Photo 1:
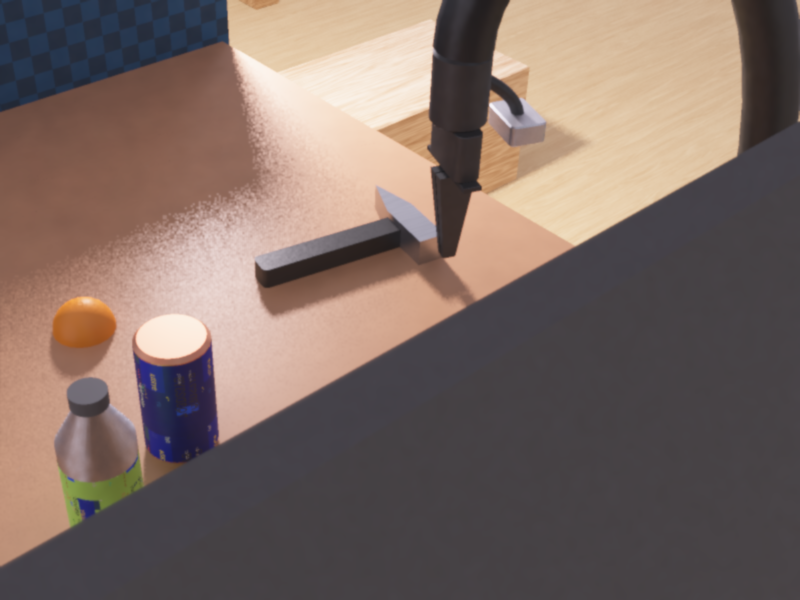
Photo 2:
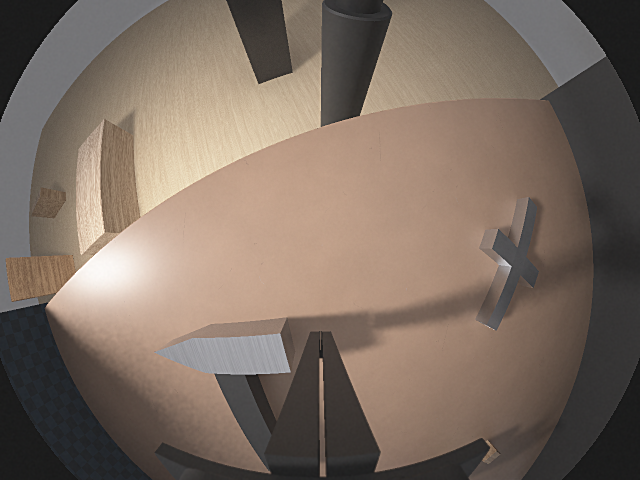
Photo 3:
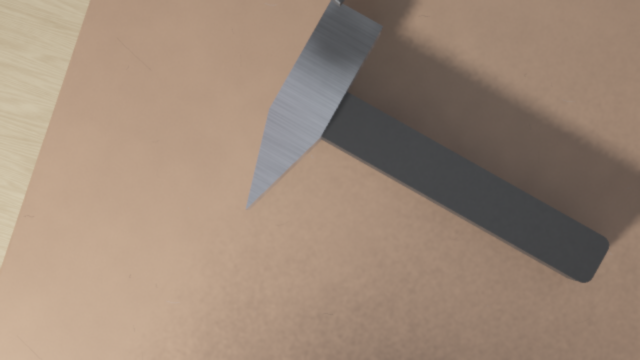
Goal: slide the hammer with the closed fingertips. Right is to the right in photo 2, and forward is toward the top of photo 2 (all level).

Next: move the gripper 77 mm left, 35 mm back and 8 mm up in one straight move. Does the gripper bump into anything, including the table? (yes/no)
yes
